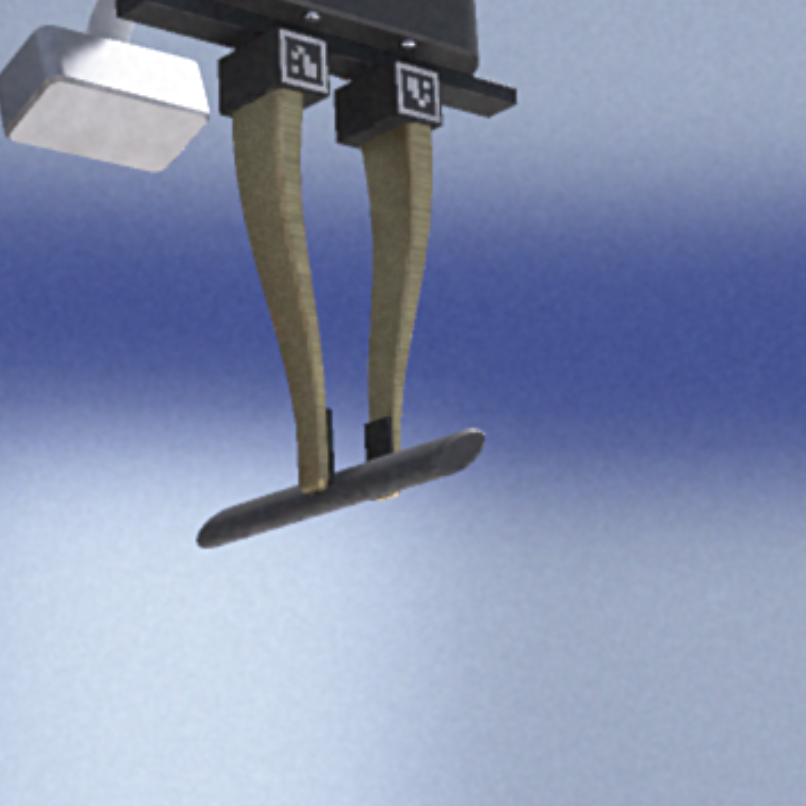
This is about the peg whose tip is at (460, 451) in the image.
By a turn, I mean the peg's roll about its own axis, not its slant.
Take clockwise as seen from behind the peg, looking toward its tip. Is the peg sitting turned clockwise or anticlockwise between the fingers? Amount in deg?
clockwise, 31°
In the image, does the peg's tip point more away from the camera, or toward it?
toward
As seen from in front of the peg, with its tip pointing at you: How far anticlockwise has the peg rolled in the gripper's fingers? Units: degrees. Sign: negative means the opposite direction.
31
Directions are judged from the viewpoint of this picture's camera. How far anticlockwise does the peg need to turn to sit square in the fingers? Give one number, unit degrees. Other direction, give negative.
-31
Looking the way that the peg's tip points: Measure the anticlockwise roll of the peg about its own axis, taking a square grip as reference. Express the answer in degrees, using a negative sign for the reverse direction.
-31
